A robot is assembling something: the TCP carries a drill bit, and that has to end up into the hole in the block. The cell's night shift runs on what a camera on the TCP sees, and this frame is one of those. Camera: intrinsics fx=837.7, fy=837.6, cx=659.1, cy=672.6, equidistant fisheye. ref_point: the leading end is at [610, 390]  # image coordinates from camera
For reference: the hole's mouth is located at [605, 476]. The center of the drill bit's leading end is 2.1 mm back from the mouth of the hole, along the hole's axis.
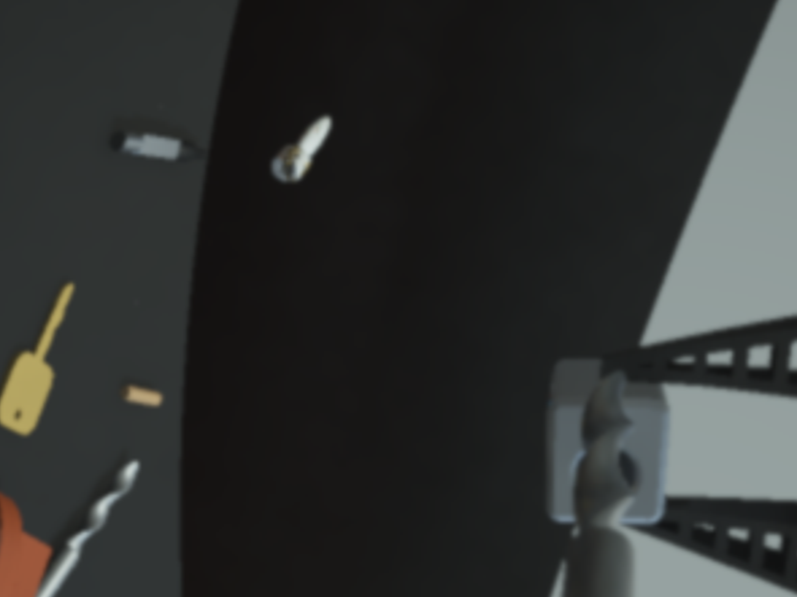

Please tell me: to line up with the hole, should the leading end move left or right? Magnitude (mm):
1.8 mm left
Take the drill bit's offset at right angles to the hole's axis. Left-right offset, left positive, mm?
-1.8 mm
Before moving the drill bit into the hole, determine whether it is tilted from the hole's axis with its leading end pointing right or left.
Right
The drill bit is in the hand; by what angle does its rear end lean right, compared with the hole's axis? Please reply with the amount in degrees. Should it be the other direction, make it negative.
-3
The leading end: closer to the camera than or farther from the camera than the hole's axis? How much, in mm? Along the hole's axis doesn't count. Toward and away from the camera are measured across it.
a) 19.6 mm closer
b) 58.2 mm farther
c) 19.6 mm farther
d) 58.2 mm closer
a
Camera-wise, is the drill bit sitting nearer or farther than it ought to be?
nearer
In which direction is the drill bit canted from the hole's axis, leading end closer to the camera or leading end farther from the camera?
Closer
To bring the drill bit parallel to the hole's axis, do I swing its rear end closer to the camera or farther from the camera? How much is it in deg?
7° closer
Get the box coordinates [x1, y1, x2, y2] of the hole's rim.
[575, 448, 636, 504]
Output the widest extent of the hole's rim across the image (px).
62
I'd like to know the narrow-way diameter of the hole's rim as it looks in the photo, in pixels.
56
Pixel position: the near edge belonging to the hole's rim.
[604, 448]
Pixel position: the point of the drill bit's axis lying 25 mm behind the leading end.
[606, 448]
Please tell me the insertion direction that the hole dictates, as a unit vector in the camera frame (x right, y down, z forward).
[-0.07, -0.60, 0.80]
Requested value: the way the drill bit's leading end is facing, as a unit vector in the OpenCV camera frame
[-0.02, -0.69, 0.73]
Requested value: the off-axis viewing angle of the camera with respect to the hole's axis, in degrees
23
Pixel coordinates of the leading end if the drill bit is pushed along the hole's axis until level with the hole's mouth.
[610, 387]
